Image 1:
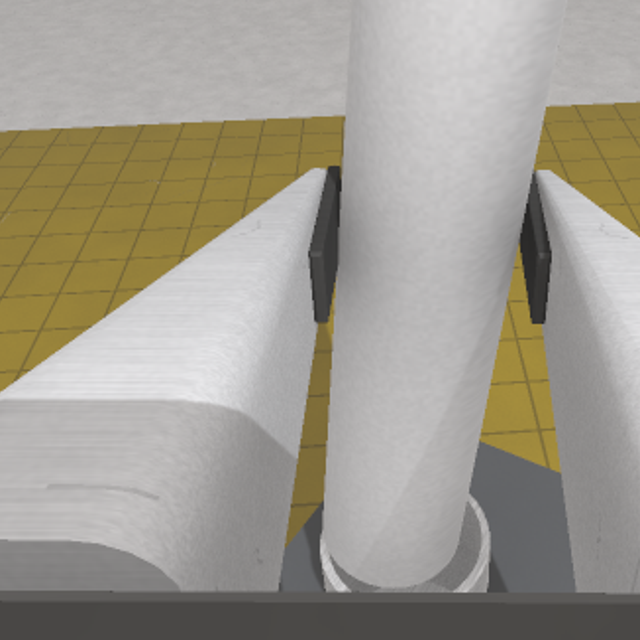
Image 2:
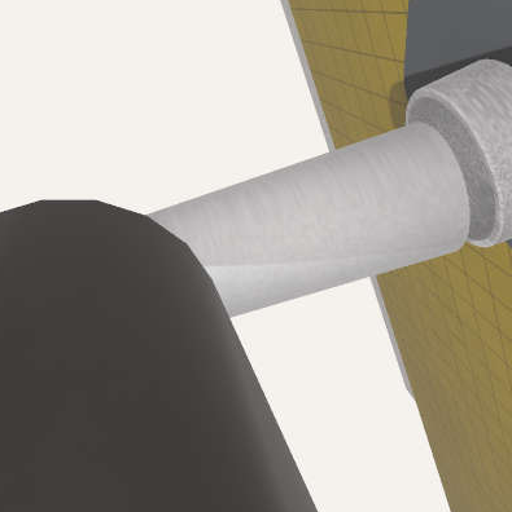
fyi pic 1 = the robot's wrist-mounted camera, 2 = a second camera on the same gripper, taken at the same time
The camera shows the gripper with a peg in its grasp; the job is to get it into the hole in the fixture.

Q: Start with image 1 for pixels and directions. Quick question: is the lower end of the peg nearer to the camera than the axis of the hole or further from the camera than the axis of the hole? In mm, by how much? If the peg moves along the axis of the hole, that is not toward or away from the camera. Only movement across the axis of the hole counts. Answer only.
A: 0 mm
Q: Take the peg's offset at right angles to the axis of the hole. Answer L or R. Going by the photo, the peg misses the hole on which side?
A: L
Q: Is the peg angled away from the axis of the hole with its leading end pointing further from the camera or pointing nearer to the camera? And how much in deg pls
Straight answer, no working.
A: 1° further
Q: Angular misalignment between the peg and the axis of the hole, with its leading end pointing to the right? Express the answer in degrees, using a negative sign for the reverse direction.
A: -7
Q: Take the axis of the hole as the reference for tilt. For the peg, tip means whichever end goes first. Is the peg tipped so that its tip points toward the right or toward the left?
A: Its tip points toward the left.
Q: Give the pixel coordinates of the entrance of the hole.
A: (405, 536)
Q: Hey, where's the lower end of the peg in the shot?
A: (391, 524)
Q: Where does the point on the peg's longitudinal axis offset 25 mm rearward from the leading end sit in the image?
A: (404, 424)
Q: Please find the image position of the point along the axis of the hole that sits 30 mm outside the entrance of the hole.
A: (398, 414)
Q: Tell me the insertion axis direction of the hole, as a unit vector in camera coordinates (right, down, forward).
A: [0.01, 0.84, 0.54]
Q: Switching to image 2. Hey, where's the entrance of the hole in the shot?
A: (447, 170)
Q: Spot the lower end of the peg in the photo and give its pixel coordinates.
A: (431, 188)
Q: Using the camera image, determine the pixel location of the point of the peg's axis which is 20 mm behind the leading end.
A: (319, 224)
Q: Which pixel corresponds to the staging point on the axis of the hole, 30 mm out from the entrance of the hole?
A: (282, 240)
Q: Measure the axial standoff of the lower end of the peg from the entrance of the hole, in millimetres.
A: 3
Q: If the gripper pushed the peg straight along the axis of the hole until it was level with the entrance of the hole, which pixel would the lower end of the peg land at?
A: (449, 180)
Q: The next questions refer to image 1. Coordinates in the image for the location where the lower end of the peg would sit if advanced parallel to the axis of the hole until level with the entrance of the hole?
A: (392, 535)
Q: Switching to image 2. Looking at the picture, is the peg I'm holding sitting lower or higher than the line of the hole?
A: lower
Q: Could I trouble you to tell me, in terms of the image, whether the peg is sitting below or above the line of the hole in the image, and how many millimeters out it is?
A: Below, 2 mm
